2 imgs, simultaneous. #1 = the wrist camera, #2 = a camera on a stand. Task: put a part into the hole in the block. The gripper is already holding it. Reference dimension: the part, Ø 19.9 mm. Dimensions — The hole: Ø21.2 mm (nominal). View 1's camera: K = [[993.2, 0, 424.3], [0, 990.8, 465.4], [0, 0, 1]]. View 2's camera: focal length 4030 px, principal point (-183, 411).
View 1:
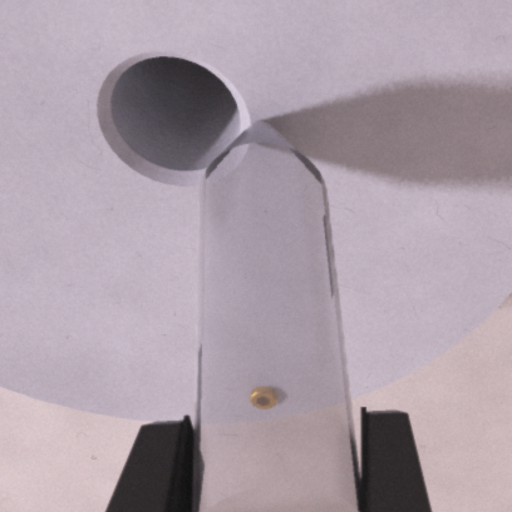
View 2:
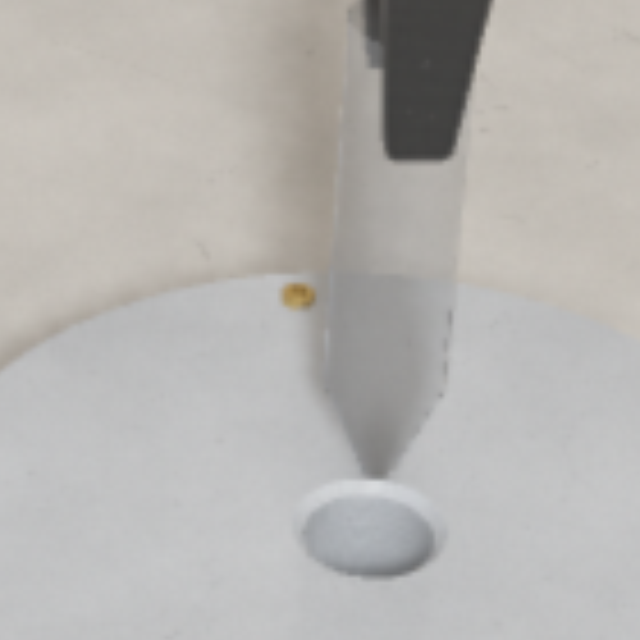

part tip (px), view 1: (260, 134)
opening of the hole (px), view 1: (174, 122)
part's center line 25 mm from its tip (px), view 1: (265, 226)
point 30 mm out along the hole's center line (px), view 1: (151, 236)
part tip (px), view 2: (376, 471)
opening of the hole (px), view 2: (369, 527)
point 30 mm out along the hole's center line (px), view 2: (383, 380)
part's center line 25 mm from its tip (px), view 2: (387, 342)
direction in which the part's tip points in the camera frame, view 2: [0.01, 0.84, 0.55]
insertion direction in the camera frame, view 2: [0.01, 0.78, 0.62]
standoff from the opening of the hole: 0 mm
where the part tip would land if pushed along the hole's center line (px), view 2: (376, 473)
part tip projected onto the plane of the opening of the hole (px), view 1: (260, 133)
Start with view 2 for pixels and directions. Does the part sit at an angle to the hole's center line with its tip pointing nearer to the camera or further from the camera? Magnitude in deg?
5° nearer
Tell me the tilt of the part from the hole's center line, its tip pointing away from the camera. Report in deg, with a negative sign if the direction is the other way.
-5
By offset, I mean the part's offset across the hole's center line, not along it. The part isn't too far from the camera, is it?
Yes, it is.
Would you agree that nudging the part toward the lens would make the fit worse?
No
